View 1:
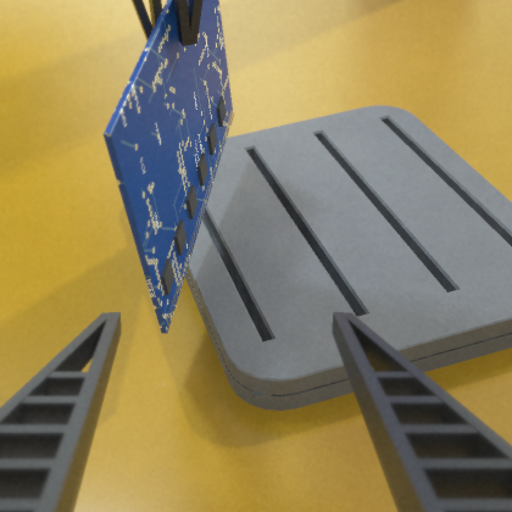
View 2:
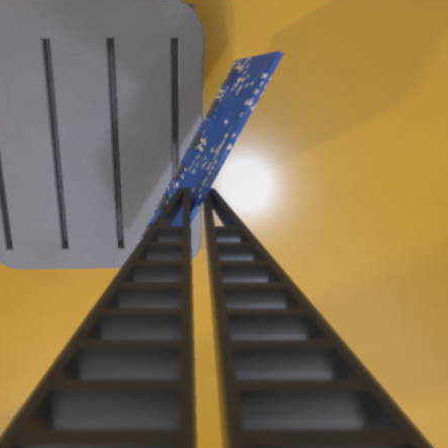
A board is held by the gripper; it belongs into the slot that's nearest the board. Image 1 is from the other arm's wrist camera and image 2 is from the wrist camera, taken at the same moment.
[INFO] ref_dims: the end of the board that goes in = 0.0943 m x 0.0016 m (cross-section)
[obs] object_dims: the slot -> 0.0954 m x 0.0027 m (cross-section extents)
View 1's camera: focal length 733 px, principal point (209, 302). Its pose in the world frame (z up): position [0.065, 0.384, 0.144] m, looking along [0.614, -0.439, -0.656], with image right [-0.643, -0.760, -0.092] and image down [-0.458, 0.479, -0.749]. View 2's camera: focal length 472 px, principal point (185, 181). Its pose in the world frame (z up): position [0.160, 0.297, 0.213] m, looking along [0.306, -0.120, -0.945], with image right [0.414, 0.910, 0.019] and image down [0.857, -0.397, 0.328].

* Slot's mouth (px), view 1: (216, 237)
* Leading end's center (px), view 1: (202, 210)
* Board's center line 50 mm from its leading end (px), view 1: (174, 61)
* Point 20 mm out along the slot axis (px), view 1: (210, 181)
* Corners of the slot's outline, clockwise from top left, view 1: (176, 166), (183, 164), (270, 333), (260, 336)
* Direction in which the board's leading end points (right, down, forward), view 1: [0.13, 0.65, 0.75]
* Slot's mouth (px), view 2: (175, 151)
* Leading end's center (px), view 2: (182, 161)
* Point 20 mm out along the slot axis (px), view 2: (175, 164)
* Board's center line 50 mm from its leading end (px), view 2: (196, 188)
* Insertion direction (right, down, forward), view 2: [-0.02, -0.33, 0.94]
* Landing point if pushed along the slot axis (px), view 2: (182, 155)
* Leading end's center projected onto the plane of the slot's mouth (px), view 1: (205, 235)
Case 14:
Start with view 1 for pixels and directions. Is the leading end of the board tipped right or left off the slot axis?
Right
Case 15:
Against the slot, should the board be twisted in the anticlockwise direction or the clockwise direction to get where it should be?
anticlockwise
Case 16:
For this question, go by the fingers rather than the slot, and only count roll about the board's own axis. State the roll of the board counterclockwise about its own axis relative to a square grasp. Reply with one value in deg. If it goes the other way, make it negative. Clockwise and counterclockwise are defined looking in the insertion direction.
-28
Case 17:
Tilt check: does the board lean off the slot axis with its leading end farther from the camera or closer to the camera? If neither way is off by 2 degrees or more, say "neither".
Farther
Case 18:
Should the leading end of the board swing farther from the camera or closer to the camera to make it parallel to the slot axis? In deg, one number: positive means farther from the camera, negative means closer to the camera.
-8
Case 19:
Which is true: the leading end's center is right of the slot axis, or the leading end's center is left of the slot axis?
Left
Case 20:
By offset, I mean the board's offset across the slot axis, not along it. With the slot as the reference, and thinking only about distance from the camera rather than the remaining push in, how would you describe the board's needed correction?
Closer to the camera
